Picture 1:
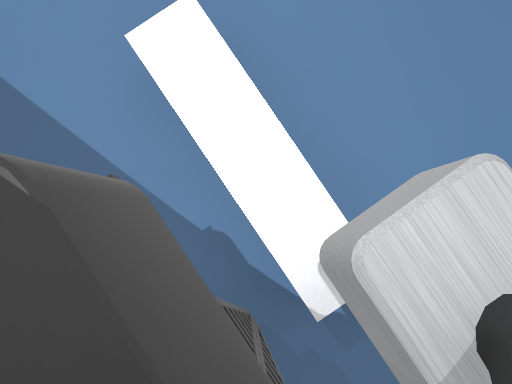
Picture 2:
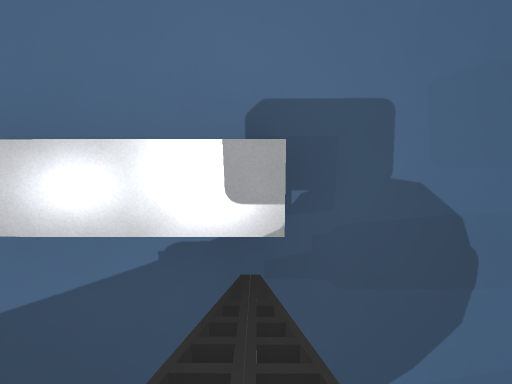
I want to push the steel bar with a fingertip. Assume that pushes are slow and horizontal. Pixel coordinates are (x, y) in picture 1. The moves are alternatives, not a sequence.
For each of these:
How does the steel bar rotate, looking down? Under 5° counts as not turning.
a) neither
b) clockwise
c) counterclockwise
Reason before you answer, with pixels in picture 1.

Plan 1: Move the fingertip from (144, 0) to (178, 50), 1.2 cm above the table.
Center of mass: (253, 158)
The line of the push goes through the center of mass.
That leaves almost no lever to turn it.
Answer: a

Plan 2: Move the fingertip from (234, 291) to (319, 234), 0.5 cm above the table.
Center of mass: (253, 158)
Looking along the push, its line passes 4.3 cm right of the center of mass.
Pushing on the right turns it counterclockwise.
Answer: c

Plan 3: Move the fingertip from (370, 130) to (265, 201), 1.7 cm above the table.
Center of mass: (253, 158)
Looking along the push, its line passes 1.8 cm left of the center of mass.
Pushing on the left turns it clockwise.
Answer: b
